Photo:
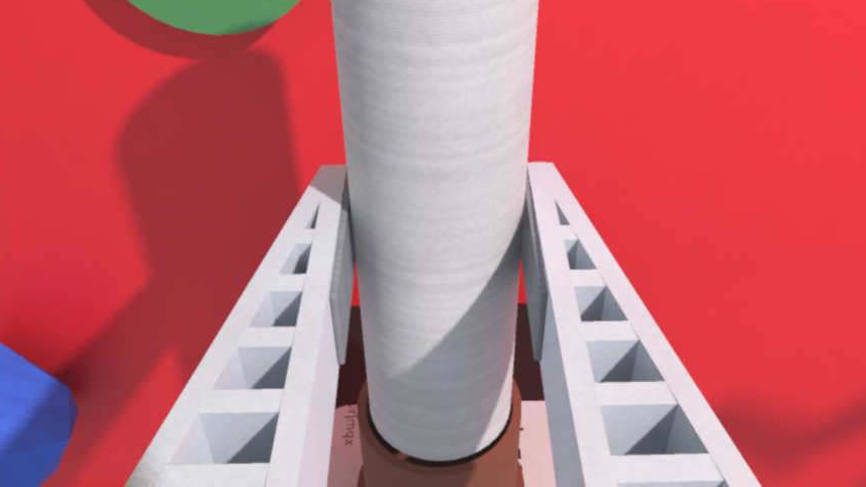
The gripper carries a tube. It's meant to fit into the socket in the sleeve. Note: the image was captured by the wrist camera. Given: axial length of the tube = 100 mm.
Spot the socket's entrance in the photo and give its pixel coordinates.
(439, 403)

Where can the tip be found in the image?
(440, 399)

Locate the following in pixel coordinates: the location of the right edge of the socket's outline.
(512, 401)

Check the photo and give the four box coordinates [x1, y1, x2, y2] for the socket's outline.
[366, 347, 512, 467]

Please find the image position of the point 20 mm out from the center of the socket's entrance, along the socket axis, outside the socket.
(438, 334)

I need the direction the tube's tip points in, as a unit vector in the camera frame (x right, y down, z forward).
[0.00, 0.79, 0.61]

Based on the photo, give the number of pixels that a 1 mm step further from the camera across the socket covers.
4.1

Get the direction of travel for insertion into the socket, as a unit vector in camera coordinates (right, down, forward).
[0.00, 0.79, 0.61]

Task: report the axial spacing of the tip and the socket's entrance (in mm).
1.2 mm

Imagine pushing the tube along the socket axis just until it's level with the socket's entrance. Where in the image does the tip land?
(440, 403)

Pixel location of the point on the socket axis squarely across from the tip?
(439, 399)
